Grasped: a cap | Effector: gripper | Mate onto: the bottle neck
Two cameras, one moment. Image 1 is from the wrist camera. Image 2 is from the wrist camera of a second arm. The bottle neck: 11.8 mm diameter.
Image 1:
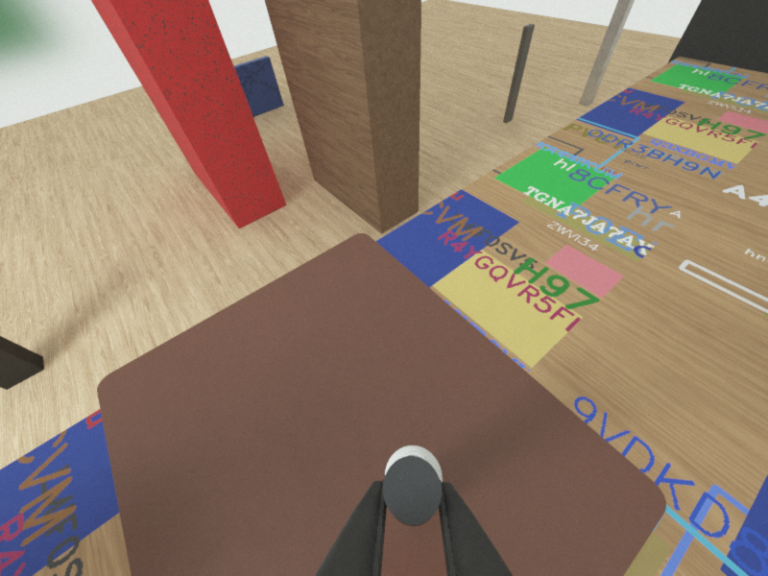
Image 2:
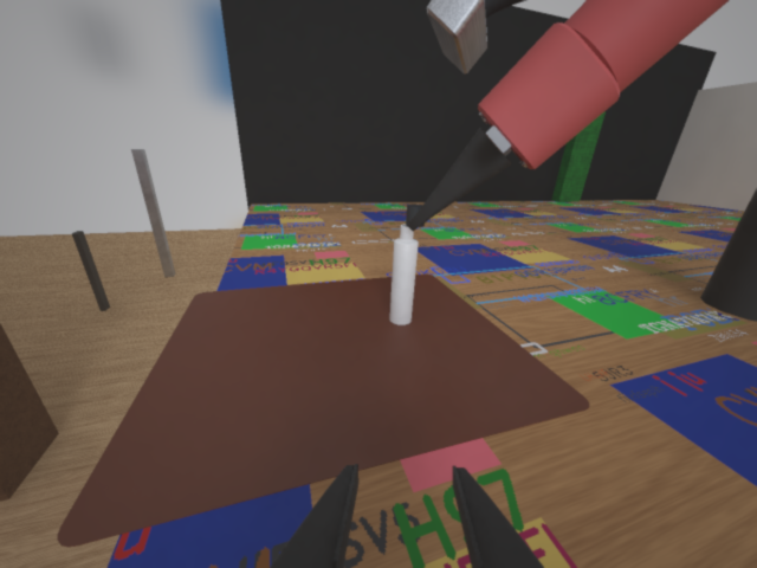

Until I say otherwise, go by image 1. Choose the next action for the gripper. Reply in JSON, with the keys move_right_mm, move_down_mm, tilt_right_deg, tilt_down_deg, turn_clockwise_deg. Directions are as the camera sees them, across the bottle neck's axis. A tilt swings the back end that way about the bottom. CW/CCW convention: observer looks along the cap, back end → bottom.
{"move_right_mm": 0.8, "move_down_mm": -7.1, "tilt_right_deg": 0, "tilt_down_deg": 0, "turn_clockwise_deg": 0}
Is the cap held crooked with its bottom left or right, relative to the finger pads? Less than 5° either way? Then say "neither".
neither
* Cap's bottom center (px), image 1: (412, 494)
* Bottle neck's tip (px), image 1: (413, 470)
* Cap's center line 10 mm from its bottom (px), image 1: (412, 491)
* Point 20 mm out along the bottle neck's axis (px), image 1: (413, 459)
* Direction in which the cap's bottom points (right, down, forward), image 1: [0.07, 0.61, 0.79]
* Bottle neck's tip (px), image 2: (407, 225)
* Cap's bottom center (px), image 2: (415, 225)
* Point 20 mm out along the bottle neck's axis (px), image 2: (409, 202)
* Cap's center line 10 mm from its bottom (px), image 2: (416, 213)
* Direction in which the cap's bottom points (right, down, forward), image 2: [-0.04, 0.92, 0.39]
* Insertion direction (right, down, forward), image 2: [-0.04, 0.92, 0.39]
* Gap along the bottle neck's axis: 1.2 mm
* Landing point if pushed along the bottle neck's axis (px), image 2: (414, 226)
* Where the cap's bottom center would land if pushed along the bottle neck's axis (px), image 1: (412, 494)
